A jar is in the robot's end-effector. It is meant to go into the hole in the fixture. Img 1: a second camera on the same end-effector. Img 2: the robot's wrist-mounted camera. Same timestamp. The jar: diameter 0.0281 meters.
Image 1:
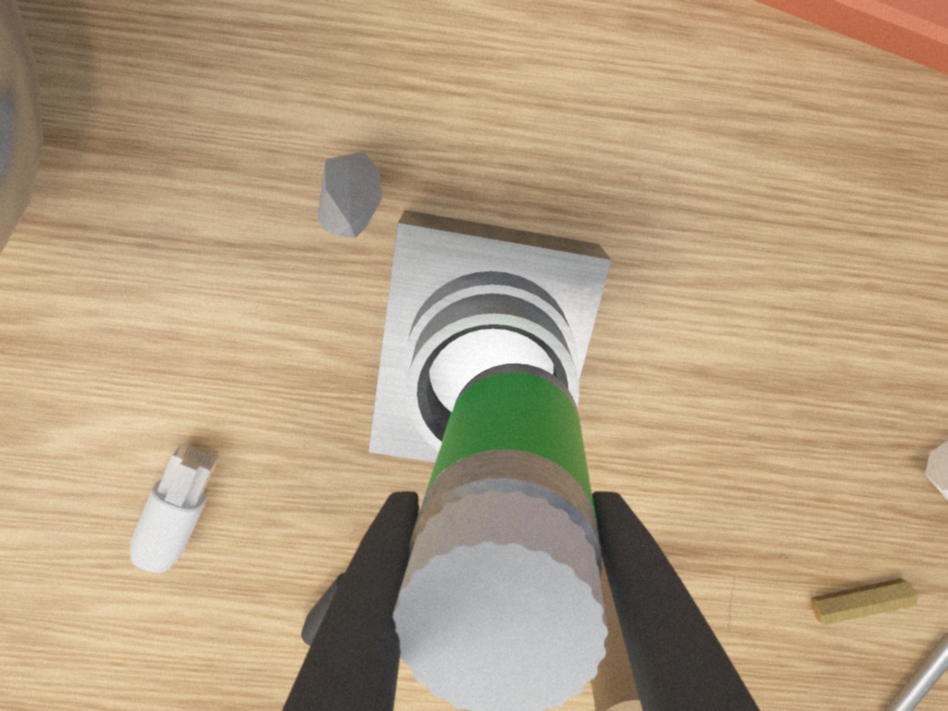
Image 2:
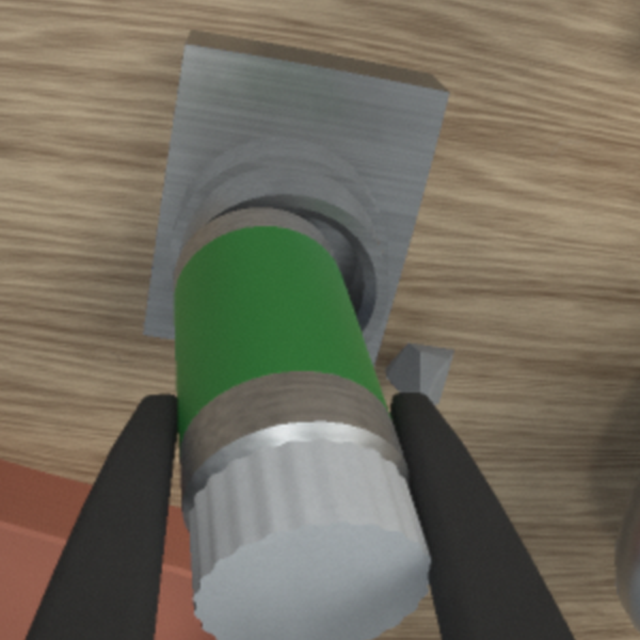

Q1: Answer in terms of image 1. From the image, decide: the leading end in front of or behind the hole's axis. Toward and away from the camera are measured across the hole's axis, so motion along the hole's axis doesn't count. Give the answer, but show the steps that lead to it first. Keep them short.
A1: Image 1: leading end at [515, 419], hole at [492, 395]
Image 2: leading end at [254, 273], hole at [282, 294]
Let g be the gap along the axis, d the offset away from image 1's camera, and s the offset to the right in image 1
s ≈ 4.5 mm
In image 1 it looks 5.7 mm out along the axis: 0.46 g + 0.89 d - 0.03 s = 5.7
In image 2 it looks -4.0 mm out along the axis: 0.48 g - 0.88 d + 0.01 s = -4.0
Solving: g = 1.8 mm, d = 5.6 mm
So: Behind
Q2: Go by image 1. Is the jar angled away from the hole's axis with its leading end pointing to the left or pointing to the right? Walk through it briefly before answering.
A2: Leading end at [515, 419]
50 mm back along its center line: [504, 554]
If it were straight, that would be at [535, 582]
The difference has a component of 27.8 px to the left
At about 6.68 px/mm, that's 27.8 / 6.68 = 4.2 mm
Its back end leans asin(4.2 / 50) = 5° that way, so its leading end points to the right
So: Right
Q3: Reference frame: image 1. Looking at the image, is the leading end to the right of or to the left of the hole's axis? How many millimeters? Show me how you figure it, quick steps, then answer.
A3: Leading end at [515, 419], hole at [492, 395]
Gap along the axis ≈ 1.8 mm
Pushed straight in, it lands at [514, 415]
Its miss has a component of 20.2 px to the right
Scale that way ≈ 4.46 px/mm
Offset = 20.2 / 4.46 = 4.5 mm
So: Right, 4.5 mm
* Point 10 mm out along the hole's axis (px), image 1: [494, 417]
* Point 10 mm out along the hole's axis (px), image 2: [285, 323]
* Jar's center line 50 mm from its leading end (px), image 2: [295, 490]
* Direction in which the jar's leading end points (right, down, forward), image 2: [-0.09, -0.49, 0.87]
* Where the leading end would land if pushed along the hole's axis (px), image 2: [254, 269]
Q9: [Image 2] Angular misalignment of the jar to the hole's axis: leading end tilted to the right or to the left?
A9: Left
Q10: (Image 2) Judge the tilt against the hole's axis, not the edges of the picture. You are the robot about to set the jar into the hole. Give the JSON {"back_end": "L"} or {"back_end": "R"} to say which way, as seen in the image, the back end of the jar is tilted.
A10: {"back_end": "R"}
